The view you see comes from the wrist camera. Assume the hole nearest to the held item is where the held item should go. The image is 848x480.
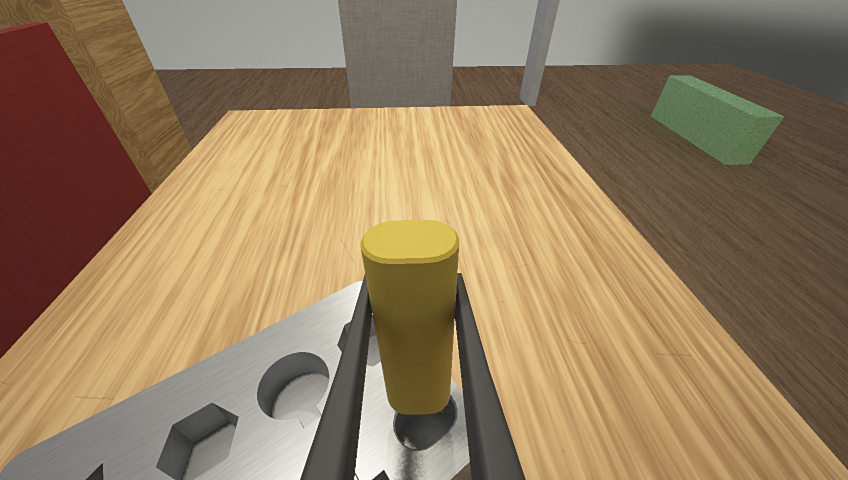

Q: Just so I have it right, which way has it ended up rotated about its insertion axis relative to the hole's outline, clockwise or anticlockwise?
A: Clockwise
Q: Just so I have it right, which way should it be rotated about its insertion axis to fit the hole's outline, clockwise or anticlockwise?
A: Anticlockwise
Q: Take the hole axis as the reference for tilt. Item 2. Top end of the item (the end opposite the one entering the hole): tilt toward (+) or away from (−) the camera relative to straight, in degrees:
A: -2°
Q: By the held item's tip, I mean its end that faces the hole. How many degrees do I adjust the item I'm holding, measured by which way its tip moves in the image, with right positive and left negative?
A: -2°
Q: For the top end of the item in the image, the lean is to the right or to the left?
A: left
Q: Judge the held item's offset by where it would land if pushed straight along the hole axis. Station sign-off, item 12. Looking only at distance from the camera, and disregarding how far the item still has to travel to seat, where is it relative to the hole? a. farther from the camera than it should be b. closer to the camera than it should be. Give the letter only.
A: a
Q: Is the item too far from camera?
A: Yes
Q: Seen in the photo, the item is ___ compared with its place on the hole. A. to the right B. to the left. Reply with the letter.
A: B
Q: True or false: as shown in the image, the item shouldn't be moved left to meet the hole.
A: True
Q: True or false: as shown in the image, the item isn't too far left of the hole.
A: False
